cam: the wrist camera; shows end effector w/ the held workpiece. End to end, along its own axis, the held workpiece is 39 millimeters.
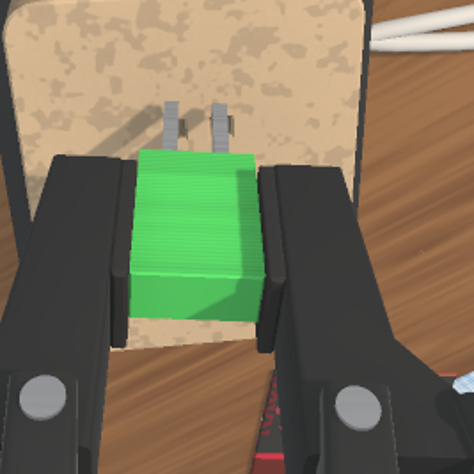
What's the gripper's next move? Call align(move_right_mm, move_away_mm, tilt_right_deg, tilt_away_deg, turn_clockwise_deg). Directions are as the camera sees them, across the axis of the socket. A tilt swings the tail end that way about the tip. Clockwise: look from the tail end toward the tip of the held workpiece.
align(-0.1, 5.9, 6, -6, -5)
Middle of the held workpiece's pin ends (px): (195, 107)
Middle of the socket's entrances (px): (197, 129)
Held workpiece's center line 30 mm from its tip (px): (195, 245)
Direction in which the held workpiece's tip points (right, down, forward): [0.00, -0.56, 0.83]
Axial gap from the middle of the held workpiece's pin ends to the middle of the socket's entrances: 2.5 mm
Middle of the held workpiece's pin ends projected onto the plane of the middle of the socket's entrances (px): (194, 100)
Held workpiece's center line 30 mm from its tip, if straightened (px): (214, 225)
